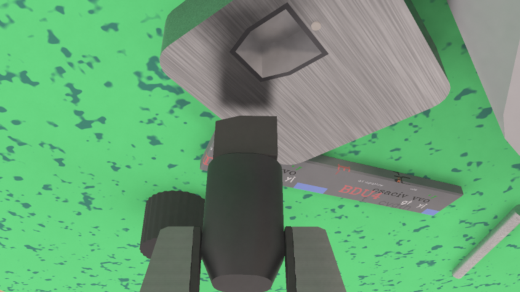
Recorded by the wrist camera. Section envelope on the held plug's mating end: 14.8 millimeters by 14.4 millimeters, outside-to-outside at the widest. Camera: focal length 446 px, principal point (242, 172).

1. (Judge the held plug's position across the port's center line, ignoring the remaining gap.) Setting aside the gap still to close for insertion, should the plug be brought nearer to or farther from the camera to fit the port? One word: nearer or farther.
nearer
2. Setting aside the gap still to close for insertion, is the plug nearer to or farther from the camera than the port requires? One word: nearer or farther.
farther
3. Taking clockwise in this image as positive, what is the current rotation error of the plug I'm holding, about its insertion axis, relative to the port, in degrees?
+38.2°
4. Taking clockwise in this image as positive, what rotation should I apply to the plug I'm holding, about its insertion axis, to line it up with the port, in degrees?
-38.2°
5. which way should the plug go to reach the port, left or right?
right
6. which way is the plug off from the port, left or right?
left
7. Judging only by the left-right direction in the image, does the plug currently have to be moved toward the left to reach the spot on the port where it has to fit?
No
